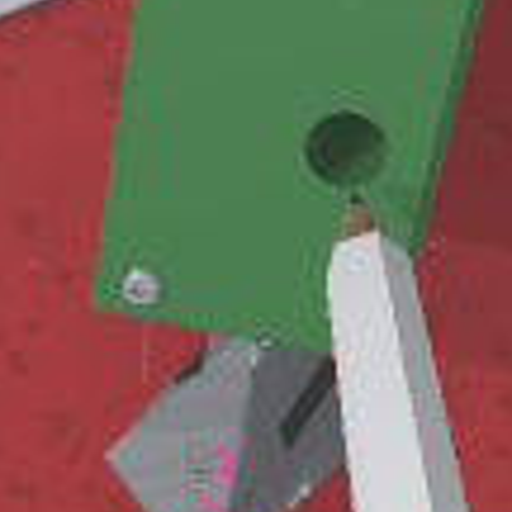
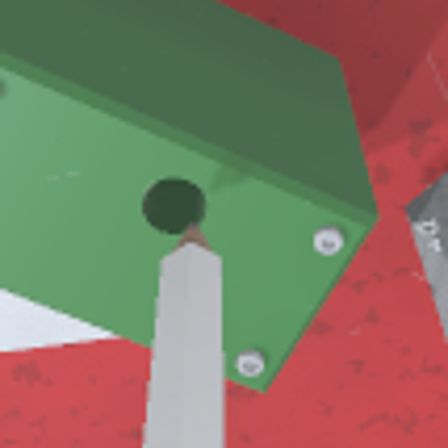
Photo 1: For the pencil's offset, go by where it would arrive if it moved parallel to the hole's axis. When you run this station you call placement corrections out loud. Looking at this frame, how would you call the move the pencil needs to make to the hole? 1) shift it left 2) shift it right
1
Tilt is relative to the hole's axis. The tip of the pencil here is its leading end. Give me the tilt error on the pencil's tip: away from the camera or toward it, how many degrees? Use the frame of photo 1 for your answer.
Away from the camera, 4.5°
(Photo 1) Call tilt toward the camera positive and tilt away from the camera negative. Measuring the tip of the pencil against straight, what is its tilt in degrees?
-4.5°
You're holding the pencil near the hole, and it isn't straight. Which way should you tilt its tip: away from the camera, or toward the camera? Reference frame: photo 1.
toward
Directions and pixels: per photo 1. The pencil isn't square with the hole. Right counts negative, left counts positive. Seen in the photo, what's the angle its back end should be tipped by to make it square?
7.9°
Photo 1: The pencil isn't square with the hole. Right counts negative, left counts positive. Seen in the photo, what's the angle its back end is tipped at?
-7.9°
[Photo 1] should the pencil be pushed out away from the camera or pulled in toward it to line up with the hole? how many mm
pulled in toward the camera, 2 mm
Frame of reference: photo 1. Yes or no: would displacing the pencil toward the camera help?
Yes
